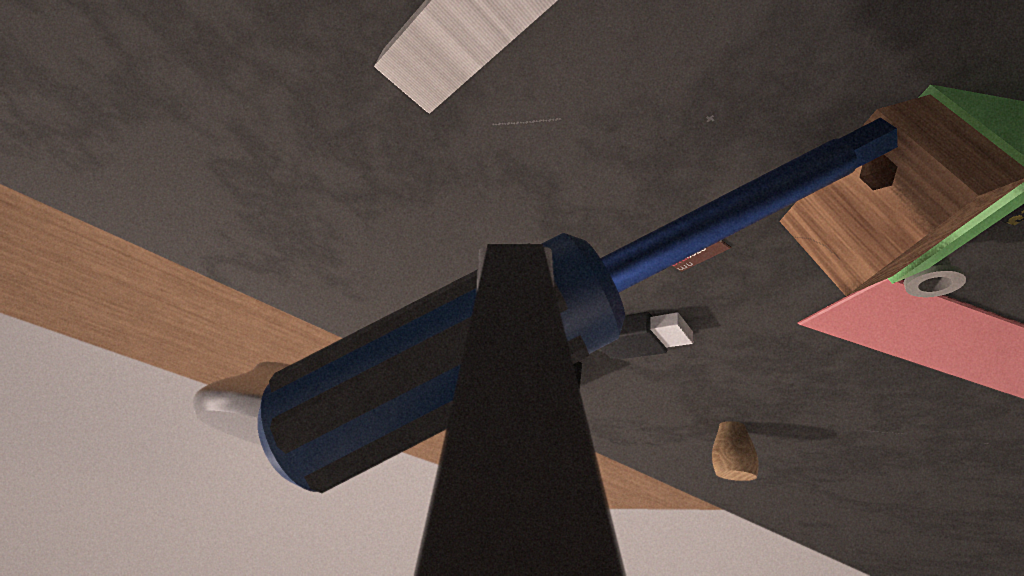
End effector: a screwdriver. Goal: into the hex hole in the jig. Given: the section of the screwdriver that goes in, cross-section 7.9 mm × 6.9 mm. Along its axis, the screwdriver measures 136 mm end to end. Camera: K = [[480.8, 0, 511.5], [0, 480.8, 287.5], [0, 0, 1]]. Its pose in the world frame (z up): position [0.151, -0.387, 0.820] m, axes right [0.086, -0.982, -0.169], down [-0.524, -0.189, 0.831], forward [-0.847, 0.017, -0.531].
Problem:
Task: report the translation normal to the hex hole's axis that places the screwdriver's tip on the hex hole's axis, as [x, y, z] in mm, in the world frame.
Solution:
[-8.0, -2.0, 3.0]
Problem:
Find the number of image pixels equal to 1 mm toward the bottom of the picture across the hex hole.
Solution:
4.6
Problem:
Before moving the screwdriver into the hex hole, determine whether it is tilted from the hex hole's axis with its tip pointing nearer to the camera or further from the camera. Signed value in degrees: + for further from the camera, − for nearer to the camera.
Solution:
-15.1
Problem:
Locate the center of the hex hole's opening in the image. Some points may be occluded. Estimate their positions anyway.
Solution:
[877, 172]
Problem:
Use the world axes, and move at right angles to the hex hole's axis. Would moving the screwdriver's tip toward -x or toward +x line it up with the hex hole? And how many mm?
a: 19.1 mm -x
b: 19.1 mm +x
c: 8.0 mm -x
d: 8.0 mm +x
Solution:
c
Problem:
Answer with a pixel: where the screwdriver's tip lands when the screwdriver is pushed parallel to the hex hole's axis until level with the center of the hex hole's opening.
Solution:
[893, 131]
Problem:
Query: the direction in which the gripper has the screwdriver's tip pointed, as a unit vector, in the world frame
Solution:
[0.30, -0.79, -0.54]
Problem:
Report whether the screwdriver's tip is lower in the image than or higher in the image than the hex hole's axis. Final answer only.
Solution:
higher
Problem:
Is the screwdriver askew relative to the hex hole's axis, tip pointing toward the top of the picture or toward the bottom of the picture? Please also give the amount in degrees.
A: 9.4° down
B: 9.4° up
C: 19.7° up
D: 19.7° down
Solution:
B
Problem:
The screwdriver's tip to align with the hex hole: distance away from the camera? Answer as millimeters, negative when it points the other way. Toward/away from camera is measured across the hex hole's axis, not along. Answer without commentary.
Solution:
+5.1
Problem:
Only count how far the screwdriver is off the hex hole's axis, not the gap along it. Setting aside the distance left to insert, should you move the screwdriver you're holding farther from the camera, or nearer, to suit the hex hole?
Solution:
Farther
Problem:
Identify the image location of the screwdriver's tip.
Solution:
[883, 134]
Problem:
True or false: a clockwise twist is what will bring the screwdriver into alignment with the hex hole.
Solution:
True
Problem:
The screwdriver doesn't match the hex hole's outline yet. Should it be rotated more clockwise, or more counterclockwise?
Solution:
It should be rotated more clockwise.
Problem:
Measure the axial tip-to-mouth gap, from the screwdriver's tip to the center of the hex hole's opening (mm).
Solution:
2.8 mm
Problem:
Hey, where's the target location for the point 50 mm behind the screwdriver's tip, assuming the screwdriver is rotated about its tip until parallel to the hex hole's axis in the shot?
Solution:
[684, 194]
